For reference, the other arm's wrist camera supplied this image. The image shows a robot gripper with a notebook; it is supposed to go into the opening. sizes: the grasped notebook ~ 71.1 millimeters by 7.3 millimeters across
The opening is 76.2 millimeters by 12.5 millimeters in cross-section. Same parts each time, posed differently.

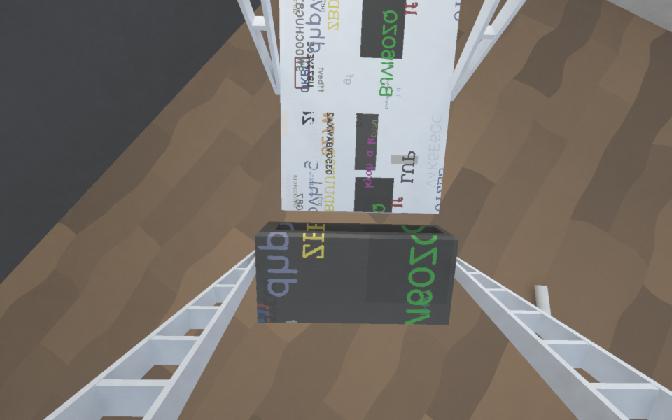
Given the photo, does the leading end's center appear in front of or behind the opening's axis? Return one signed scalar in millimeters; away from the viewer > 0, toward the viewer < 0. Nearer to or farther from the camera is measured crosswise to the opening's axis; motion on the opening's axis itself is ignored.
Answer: 0
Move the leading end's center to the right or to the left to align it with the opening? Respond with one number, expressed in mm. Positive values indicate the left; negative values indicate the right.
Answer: 0
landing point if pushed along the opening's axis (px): (359, 228)

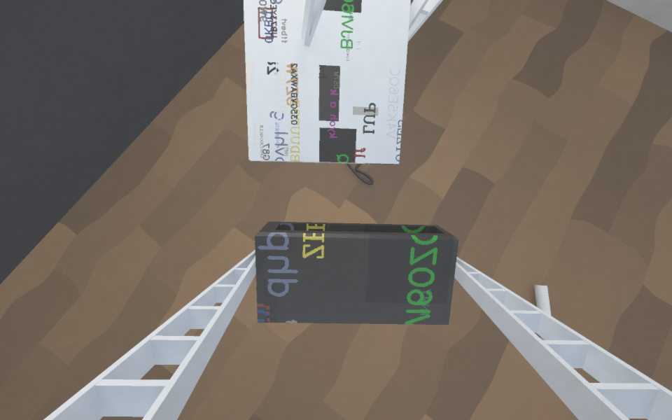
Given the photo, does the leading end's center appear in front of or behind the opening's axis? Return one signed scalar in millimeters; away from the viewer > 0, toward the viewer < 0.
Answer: 10
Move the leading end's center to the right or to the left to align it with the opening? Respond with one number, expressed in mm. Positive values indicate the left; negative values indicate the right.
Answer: -17
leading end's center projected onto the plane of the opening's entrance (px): (324, 222)

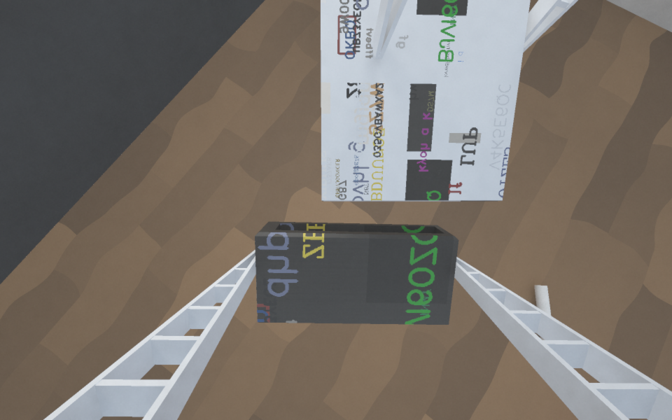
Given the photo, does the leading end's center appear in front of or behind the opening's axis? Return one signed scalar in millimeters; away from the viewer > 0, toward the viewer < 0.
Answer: -12
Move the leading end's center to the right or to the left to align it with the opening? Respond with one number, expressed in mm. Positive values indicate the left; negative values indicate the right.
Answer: 21
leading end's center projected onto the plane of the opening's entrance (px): (406, 239)

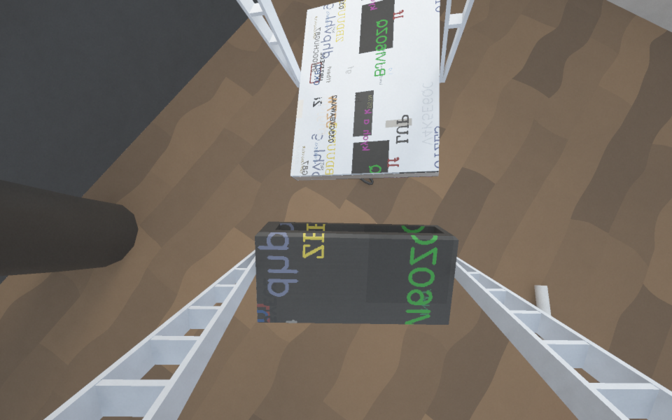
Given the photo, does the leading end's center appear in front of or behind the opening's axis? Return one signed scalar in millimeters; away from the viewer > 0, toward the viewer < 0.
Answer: 7
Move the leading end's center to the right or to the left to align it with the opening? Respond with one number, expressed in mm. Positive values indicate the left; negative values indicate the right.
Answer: -1
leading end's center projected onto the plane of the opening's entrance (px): (357, 224)

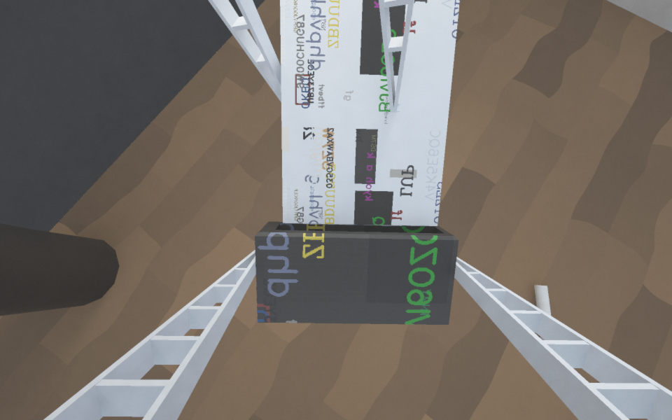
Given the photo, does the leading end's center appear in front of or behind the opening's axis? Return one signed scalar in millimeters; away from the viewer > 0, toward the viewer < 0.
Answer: 1
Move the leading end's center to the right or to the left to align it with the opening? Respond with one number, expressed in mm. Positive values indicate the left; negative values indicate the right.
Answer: 0
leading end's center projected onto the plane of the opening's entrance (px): (359, 227)

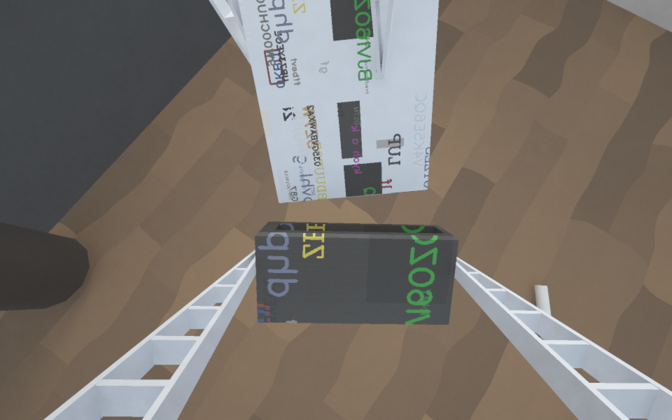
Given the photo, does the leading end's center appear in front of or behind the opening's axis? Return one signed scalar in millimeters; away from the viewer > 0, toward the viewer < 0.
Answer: 8
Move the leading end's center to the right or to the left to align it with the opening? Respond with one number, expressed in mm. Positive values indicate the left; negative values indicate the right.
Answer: -4
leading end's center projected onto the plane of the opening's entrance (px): (350, 223)

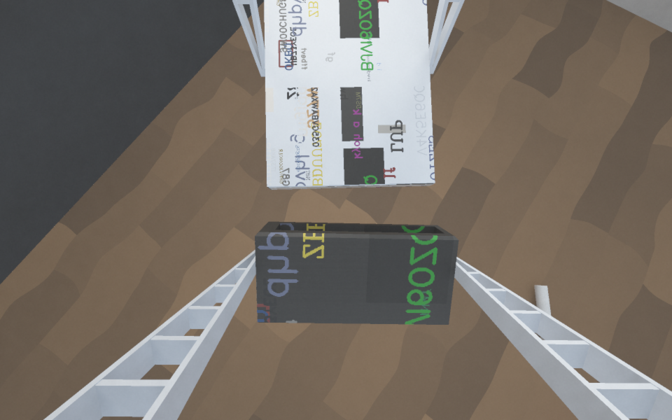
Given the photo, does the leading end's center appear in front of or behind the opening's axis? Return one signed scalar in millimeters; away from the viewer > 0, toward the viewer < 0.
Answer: -6
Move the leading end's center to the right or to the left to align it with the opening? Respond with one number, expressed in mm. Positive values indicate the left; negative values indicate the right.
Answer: -4
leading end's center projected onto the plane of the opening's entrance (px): (349, 231)

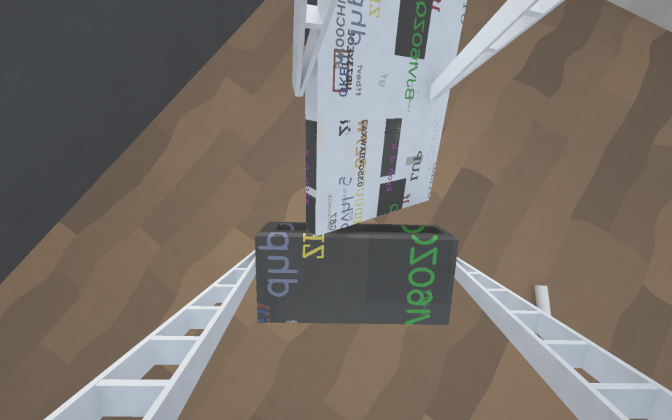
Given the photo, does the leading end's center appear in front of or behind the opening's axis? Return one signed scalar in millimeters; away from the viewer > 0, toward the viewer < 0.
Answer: 2
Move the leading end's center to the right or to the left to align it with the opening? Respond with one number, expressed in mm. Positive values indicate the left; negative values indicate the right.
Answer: 7
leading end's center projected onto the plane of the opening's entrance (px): (374, 228)
